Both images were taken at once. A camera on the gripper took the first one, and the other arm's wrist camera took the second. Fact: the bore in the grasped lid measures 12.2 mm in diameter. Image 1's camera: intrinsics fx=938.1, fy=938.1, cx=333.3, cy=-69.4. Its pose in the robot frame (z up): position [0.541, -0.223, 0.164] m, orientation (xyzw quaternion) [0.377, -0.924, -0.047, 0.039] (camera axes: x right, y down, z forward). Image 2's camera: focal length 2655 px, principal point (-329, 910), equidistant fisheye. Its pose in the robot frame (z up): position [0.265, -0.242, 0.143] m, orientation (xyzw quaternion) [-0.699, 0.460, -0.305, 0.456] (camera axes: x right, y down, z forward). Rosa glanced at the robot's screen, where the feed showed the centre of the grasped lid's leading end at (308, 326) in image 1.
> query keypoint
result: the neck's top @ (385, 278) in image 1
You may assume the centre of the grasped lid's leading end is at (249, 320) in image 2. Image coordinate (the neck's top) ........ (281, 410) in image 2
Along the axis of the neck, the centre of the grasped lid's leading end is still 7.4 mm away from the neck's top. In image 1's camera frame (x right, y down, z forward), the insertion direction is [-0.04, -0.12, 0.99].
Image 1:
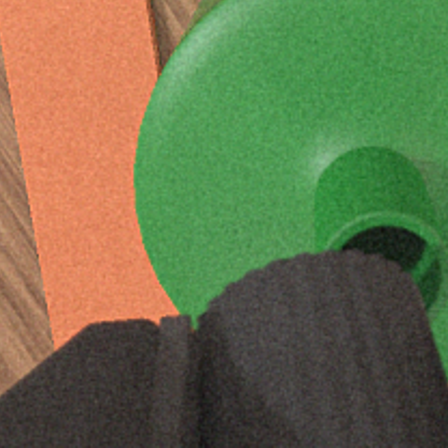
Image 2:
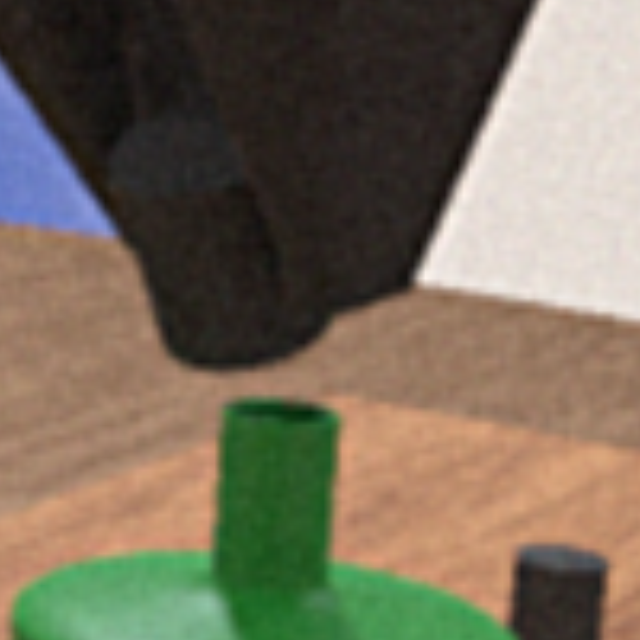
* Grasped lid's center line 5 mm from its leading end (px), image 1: (320, 388)
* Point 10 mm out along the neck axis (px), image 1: (397, 344)
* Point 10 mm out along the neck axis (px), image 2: (288, 306)
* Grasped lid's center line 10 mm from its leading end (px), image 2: (225, 233)
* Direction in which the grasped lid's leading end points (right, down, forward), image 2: [0.35, 0.68, 0.64]
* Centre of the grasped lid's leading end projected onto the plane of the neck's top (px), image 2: (244, 395)
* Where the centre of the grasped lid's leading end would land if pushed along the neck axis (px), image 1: (307, 279)
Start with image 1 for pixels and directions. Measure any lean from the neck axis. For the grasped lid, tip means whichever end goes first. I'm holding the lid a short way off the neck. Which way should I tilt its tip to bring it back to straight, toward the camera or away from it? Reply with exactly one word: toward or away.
away
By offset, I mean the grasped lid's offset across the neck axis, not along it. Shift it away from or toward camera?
Away
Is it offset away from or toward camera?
Toward
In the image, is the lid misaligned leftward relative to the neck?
Yes
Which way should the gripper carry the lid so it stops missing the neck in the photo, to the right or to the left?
It should carry it to the right.
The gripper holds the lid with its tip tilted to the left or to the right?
The tip is tilted to the left.
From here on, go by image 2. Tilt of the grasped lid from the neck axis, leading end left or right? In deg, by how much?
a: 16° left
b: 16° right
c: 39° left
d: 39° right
b
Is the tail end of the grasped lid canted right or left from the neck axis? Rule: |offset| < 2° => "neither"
Left
